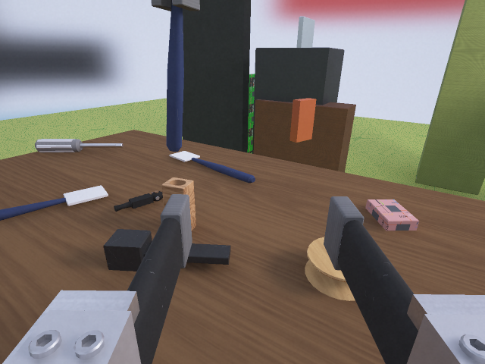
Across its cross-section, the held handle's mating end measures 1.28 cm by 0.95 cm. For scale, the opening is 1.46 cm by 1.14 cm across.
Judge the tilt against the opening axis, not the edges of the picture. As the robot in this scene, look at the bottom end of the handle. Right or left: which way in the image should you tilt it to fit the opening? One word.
right
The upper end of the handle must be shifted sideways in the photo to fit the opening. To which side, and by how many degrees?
Left, 5.8°
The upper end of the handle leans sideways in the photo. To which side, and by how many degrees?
Right, 5.8°
